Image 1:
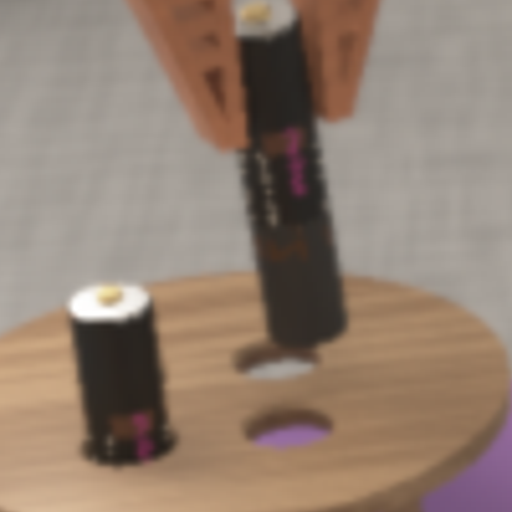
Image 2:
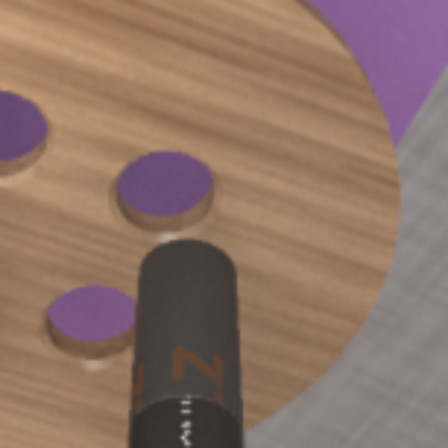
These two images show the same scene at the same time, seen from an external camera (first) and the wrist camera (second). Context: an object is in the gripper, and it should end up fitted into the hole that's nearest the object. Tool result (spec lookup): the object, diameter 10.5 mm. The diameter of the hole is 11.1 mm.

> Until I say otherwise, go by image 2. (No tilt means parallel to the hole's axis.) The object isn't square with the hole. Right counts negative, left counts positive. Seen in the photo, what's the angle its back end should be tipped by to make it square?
-5°
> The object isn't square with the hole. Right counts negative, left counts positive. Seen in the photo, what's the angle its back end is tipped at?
5°
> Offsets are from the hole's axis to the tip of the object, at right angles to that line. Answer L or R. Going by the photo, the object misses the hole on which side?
R
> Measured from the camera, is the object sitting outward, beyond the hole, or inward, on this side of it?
Outward
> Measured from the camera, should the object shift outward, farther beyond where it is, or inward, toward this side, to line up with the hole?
Inward
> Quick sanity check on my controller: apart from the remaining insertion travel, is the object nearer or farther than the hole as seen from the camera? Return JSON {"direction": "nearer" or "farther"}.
{"direction": "farther"}
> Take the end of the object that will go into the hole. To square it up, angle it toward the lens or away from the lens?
Away from the lens
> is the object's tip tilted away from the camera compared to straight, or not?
no
